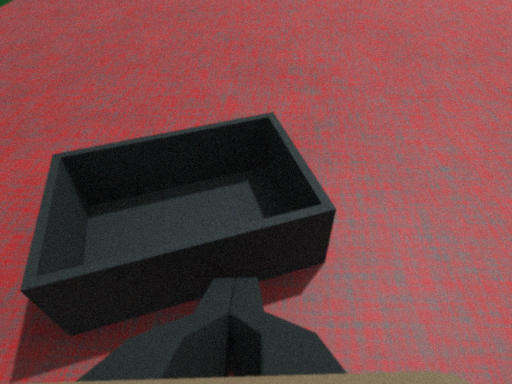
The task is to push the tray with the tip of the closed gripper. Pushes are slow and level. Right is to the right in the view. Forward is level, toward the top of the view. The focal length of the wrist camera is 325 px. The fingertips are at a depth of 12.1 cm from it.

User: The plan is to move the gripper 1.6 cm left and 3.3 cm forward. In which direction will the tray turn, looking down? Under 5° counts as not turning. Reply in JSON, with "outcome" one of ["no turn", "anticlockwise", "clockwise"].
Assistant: {"outcome": "no turn"}
